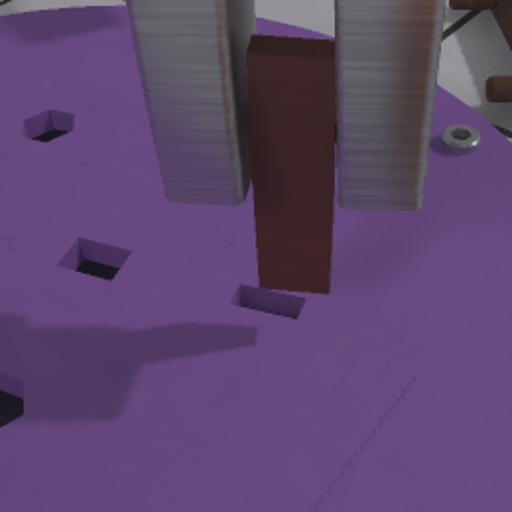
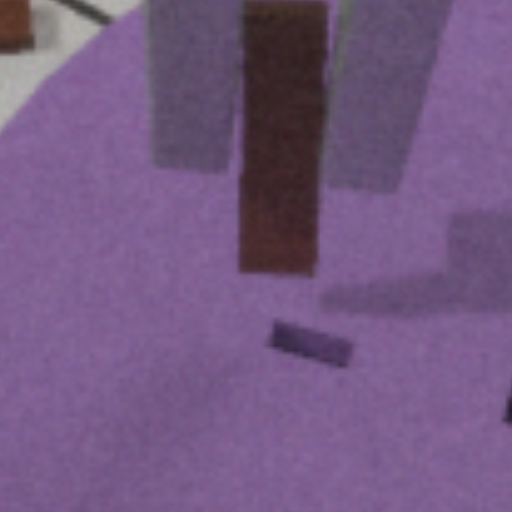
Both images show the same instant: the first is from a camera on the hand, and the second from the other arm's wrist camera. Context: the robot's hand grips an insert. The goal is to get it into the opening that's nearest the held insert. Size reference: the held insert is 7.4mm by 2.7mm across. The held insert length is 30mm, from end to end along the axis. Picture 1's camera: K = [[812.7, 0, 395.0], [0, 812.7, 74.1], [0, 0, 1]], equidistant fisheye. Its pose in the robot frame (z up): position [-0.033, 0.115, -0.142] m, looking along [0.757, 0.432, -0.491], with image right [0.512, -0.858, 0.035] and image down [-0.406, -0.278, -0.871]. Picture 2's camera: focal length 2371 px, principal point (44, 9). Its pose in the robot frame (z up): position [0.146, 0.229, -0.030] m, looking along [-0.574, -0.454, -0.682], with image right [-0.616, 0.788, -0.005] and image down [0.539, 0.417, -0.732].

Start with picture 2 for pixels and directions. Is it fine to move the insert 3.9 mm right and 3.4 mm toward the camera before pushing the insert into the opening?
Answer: Not yet. Tilt the insert's rear end 3 deg right and 7 deg toward the camera, pivoting on its lower end. Roll it 12 deg clockwise, as seen from its rear end. Then make that move, and slide it straight in.
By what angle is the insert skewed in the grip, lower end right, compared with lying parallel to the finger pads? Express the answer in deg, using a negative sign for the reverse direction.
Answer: 4
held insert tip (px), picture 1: (295, 281)
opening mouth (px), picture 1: (268, 301)
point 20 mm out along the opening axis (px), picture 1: (256, 159)
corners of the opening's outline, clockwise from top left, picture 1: (240, 283), (306, 298), (297, 319), (229, 303)
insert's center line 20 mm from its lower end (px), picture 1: (293, 140)
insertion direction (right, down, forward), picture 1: [-0.03, 0.87, 0.49]
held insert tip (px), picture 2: (277, 265)
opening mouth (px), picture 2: (310, 344)
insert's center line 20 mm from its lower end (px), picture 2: (283, 98)
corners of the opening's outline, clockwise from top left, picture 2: (274, 319), (357, 342), (347, 369), (264, 346)
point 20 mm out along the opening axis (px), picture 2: (326, 203)
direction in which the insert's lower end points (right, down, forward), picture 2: [0.03, 0.81, 0.58]
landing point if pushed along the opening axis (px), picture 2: (273, 311)
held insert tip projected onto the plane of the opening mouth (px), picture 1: (298, 325)
